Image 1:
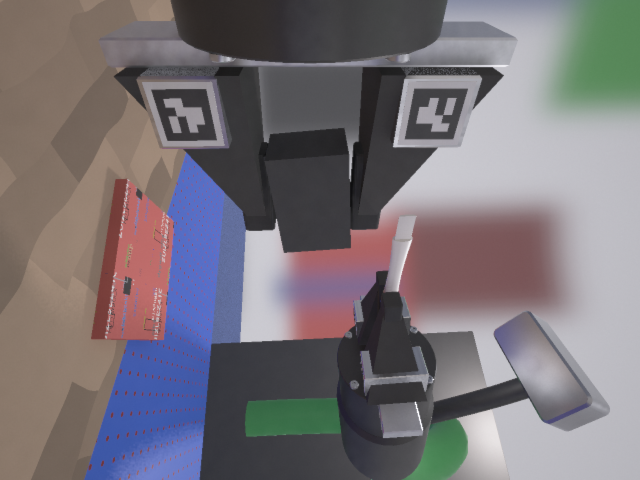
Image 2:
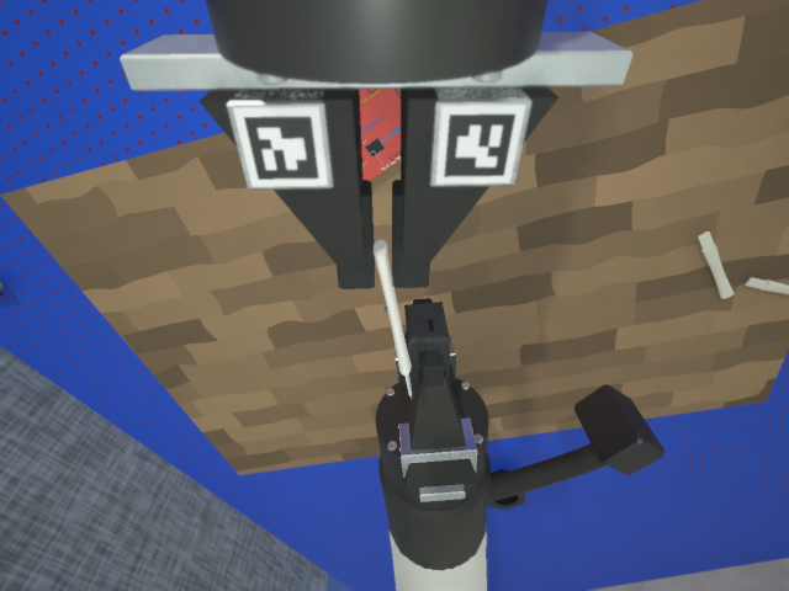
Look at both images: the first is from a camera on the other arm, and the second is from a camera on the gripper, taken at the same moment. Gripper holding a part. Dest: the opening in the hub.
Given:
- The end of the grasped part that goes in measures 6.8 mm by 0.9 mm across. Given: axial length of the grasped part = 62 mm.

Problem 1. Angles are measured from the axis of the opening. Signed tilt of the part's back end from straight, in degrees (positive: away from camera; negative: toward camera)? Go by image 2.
+2°
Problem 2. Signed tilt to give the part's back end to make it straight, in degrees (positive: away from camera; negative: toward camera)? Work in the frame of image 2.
-2°
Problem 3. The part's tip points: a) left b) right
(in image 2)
b
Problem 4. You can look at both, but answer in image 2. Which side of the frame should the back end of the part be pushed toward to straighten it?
Right
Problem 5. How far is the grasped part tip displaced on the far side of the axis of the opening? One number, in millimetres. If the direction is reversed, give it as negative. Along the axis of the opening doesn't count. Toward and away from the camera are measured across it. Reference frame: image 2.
-33
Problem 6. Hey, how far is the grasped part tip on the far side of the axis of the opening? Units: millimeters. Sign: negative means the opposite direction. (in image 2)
-33
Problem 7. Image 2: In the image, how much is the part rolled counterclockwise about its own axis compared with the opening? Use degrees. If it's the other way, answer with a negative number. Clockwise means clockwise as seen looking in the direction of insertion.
-1
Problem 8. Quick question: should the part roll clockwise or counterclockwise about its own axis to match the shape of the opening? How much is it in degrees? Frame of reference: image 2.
Counterclockwise, 1°
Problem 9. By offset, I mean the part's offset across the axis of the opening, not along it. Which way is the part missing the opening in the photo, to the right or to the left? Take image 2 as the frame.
It's missing it to the left.
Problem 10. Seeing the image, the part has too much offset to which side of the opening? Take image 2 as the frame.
The left
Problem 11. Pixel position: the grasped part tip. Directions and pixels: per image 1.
(407, 215)
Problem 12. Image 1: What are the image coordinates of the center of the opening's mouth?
(325, 239)
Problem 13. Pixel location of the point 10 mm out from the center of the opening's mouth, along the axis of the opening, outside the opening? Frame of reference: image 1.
(327, 258)
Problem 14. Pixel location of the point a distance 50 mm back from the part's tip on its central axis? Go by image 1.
(391, 288)
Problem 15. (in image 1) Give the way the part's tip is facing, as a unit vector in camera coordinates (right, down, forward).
[-0.03, -0.69, -0.72]
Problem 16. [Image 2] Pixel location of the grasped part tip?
(410, 389)
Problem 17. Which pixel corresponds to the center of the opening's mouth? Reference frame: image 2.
(430, 324)
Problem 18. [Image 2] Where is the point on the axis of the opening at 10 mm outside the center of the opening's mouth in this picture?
(429, 307)
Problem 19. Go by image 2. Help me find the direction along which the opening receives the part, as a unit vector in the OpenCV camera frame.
[0.09, 0.76, 0.65]
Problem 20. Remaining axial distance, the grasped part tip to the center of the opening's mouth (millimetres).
0 mm
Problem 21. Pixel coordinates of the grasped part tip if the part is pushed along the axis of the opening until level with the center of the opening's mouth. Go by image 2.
(410, 390)
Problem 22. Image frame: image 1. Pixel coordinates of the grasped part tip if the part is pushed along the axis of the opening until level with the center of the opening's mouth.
(407, 214)
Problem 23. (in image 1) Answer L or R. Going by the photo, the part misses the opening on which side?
R
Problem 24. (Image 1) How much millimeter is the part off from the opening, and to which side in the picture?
31 mm to the right
